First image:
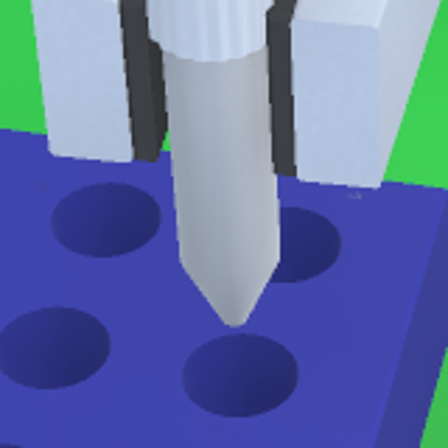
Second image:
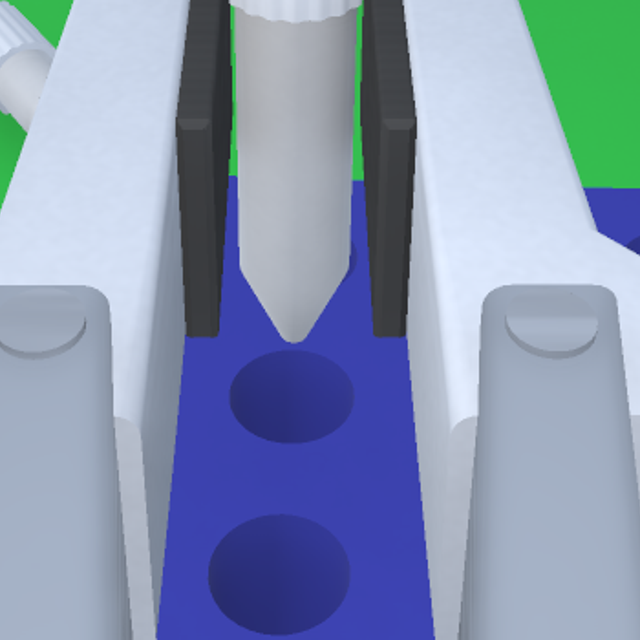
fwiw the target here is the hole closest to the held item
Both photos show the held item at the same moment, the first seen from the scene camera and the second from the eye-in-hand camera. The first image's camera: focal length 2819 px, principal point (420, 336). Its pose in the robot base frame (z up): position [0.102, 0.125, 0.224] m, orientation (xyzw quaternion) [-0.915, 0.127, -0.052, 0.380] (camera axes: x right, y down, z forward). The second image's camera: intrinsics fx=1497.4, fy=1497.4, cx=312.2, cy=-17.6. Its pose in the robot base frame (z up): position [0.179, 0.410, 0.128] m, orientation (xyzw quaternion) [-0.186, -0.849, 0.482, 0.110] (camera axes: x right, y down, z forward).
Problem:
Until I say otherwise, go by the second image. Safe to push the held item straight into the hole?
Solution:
Yes. It's lined up and straight, so slide it straight in.
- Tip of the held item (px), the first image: (234, 317)
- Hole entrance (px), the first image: (240, 375)
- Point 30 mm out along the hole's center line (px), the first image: (225, 146)
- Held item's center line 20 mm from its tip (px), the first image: (224, 163)
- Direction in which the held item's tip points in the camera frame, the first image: [0.00, 0.71, 0.70]
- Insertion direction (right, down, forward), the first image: [0.00, 0.71, 0.71]
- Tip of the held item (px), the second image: (293, 333)
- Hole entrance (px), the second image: (291, 395)
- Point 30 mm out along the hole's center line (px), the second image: (291, 133)
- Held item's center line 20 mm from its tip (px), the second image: (294, 155)
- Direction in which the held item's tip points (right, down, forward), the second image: [-0.01, 0.86, 0.51]
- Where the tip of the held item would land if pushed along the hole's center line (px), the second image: (293, 395)
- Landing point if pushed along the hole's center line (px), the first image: (238, 374)
